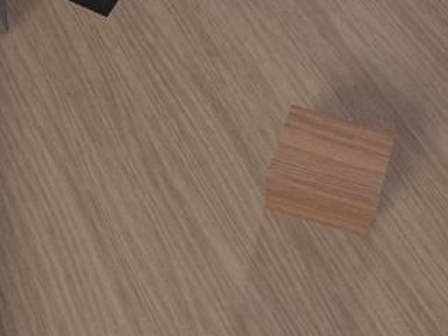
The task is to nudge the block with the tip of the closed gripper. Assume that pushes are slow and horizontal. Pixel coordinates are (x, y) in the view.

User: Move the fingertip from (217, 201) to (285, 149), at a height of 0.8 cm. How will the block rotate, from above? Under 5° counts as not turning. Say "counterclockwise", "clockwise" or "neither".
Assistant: clockwise
